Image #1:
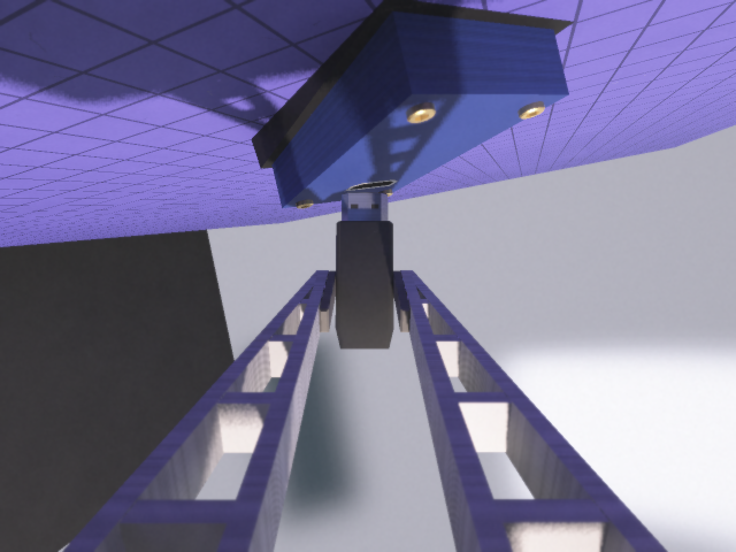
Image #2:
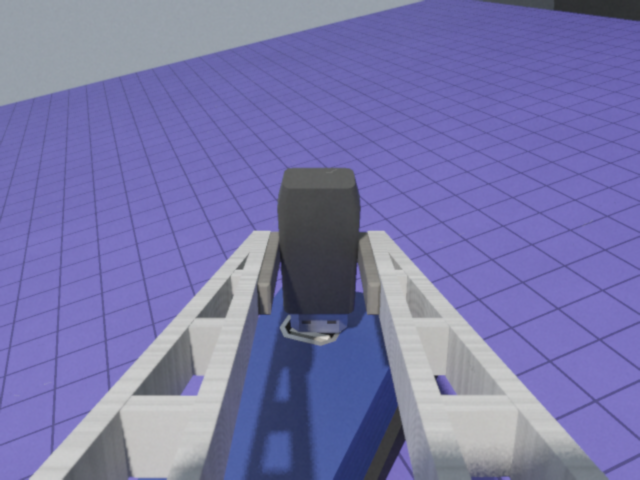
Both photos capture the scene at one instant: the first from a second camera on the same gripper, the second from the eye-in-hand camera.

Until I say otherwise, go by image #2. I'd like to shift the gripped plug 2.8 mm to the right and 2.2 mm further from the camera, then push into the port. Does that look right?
Not yet. That move goes the wrong way. Tilt the gripped plug's rear end 11° to the left and 9° further from the camera, pivoting on its tip. Turn it 27° clockwise, as seen from its rear end. Move the gripped plug 2.8 mm to the left and 2.2 mm further from the camera. Then guide it straight in.
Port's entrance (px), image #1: (373, 184)
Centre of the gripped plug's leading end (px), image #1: (364, 194)
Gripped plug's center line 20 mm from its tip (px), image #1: (364, 259)
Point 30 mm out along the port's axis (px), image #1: (395, 280)
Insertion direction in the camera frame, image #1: [-0.23, -0.97, 0.01]
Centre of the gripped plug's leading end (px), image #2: (319, 326)
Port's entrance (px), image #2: (308, 331)
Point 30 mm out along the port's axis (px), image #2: (277, 239)
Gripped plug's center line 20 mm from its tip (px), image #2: (318, 270)
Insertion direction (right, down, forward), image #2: [0.23, 0.78, 0.58]
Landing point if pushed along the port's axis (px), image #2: (321, 333)
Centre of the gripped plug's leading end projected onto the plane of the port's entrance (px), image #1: (362, 186)
